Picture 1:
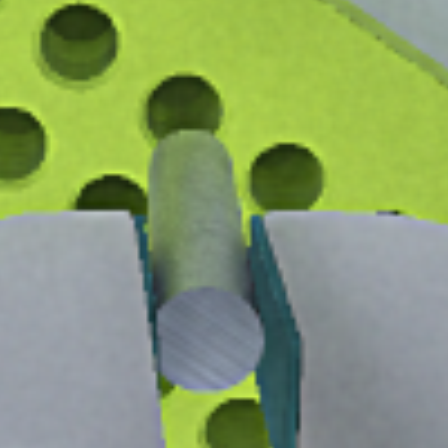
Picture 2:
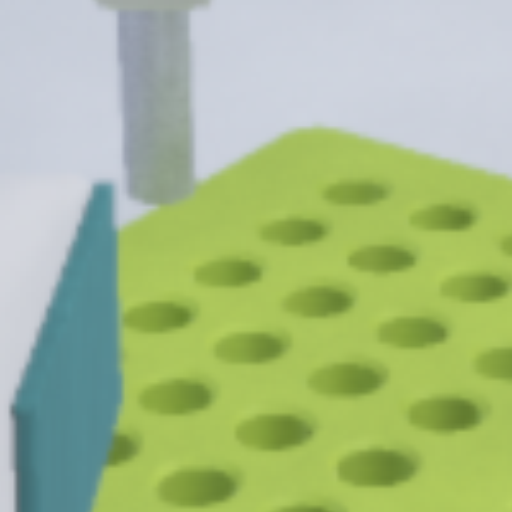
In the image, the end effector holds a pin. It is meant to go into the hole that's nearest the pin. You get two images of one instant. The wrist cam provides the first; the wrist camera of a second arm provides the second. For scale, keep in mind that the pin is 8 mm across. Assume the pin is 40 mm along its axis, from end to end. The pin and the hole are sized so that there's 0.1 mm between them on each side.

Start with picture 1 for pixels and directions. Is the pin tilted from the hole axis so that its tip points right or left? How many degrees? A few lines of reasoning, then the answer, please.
Tip at [190, 169]
30 mm back along its center line: [201, 288]
If it were straight, that would be at [215, 288]
The difference has a component of 13.6 px left
At about 13.21 px/mm, that's 13.6 / 13.21 = 1.0 mm
Its back end leans asin(1.0 / 30) = 2° that way, so its tip points right
So: Right, 2 degrees
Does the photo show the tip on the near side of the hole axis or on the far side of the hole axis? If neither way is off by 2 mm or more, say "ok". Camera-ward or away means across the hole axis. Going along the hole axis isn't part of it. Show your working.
Picture 1: tip at [190, 169], hole at [184, 114]
Picture 2: tip at [160, 188], hole at [157, 311]
Let g be the gap along the axis, d the offset away from picture 1's camera, and s the offset to the right in picture 1
s ≈ -0.6 mm
In picture 1 it looks 5.3 mm out along the axis: 0.27 g + 0.96 d + 0.01 s = 5.3
In picture 2 it looks 13.9 mm out along the axis: 0.88 g + 0.06 d + 0.47 s = 13.9
Solving: g = 16.0 mm, d = 1.0 mm
So: ok
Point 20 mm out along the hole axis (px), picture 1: [197, 172]
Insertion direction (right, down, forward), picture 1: [0.00, -0.28, 0.96]
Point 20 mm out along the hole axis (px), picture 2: [150, 155]
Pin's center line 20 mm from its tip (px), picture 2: [153, 27]
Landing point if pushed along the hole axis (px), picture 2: [165, 313]
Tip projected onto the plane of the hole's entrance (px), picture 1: [180, 123]
